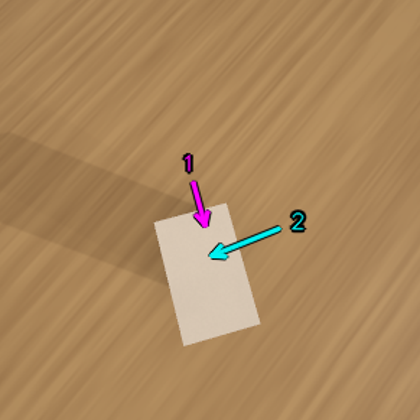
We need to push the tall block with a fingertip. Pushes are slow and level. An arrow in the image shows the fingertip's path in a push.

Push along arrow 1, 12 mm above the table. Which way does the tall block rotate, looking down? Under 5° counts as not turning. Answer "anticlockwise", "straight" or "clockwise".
clockwise
